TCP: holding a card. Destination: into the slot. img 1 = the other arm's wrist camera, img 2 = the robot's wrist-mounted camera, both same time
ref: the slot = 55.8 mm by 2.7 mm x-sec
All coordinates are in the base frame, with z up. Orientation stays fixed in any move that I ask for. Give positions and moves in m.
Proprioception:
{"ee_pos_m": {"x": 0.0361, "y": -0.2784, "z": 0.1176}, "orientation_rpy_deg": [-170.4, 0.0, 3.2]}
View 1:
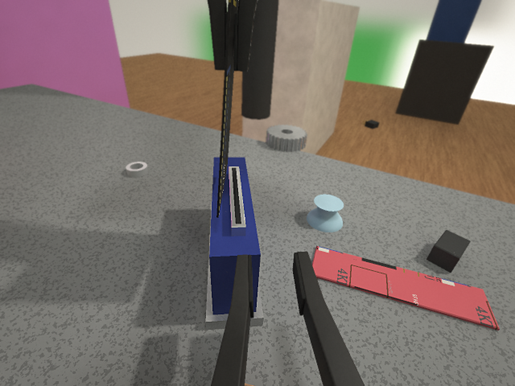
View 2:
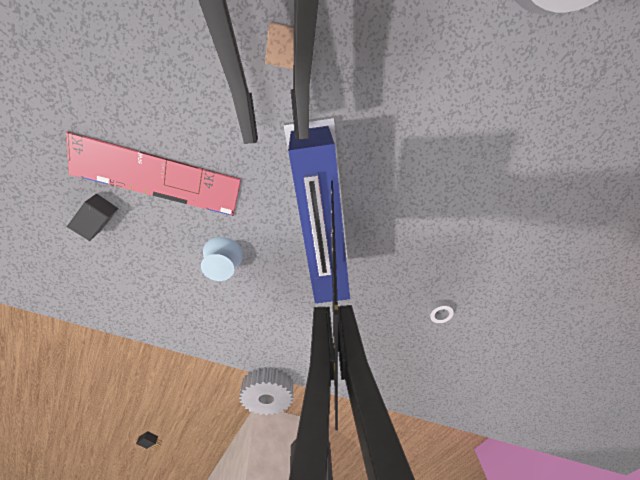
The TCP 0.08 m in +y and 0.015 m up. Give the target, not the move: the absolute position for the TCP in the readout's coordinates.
{"x": 0.0361, "y": -0.1984, "z": 0.1326}
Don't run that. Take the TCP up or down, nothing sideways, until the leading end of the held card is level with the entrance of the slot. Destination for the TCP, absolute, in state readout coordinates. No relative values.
{"x": 0.0361, "y": -0.2784, "z": 0.1142}
